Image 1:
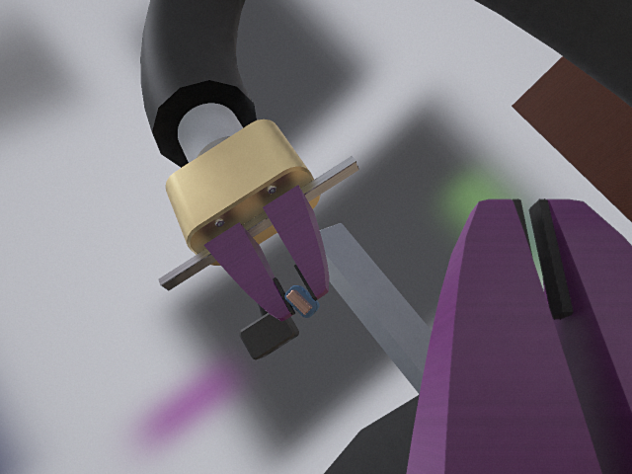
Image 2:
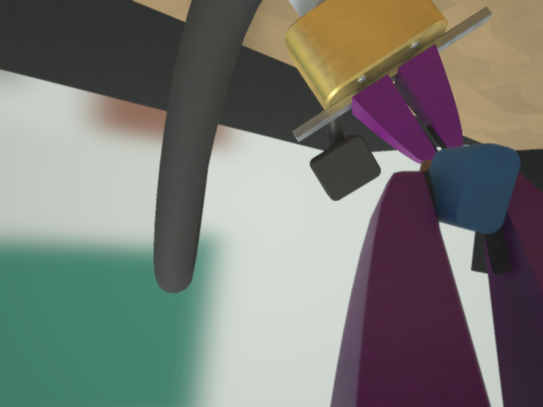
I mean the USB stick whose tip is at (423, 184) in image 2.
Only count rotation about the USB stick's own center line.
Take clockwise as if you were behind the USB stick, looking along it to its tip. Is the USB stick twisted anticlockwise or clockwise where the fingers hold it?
Clockwise
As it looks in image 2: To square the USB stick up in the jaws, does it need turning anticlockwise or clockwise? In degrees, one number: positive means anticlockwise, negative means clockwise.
+13
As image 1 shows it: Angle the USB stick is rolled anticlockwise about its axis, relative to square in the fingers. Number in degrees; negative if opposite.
+13
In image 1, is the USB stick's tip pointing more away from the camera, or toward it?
Toward
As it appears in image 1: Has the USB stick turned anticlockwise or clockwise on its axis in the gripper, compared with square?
Anticlockwise
